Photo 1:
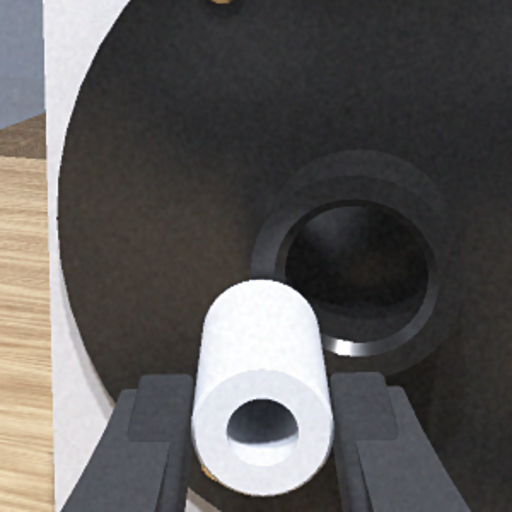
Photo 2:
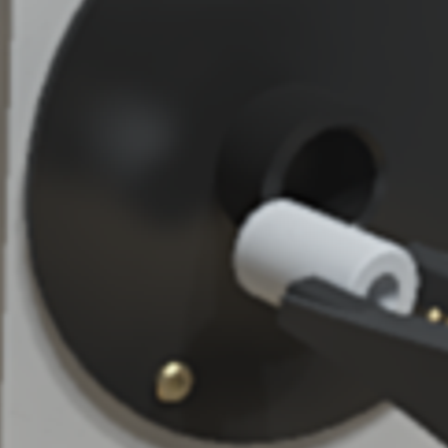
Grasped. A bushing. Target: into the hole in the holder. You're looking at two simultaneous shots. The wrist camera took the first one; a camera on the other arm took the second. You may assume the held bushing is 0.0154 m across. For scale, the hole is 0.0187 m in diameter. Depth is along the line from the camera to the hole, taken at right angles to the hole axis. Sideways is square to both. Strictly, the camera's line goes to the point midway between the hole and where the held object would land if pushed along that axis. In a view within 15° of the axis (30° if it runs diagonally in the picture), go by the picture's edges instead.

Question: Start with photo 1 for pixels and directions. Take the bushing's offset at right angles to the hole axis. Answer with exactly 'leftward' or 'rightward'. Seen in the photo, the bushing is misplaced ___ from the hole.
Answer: leftward
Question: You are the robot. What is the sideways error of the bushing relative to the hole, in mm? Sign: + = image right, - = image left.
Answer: -10.0 mm
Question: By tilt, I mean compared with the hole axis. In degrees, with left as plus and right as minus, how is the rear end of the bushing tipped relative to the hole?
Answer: -8°
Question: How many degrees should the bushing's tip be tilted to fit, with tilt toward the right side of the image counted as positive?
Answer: 8°
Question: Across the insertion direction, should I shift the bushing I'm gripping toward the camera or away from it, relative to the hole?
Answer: I should shift it toward the camera.
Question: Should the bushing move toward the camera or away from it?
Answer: toward
